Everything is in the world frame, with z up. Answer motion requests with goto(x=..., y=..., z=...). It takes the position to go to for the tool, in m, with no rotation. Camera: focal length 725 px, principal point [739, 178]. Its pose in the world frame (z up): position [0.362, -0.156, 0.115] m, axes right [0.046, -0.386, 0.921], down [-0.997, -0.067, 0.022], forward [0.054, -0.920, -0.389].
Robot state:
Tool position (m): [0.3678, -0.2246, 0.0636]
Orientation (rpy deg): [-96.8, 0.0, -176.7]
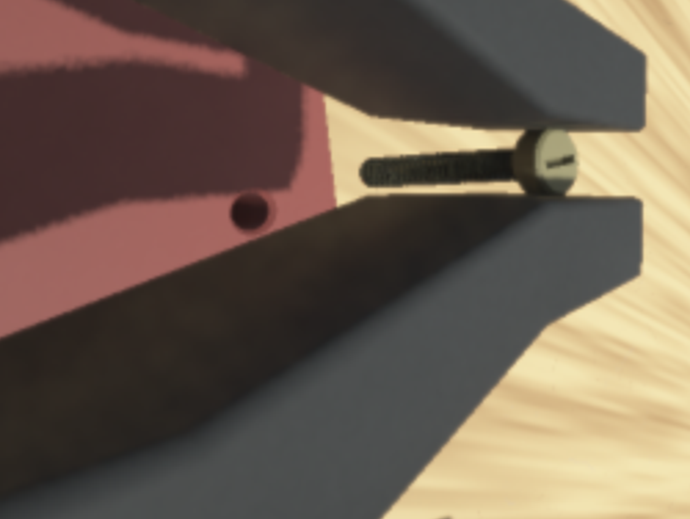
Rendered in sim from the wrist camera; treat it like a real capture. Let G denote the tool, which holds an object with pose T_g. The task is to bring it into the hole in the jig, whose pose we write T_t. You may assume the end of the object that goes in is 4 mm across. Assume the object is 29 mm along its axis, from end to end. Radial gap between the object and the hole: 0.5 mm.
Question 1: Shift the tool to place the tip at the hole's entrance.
goto(x=0.3622, y=-0.2214, z=0.0469)

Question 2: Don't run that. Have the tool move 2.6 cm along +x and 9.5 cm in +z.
goto(x=0.3938, y=-0.2246, z=0.1586)
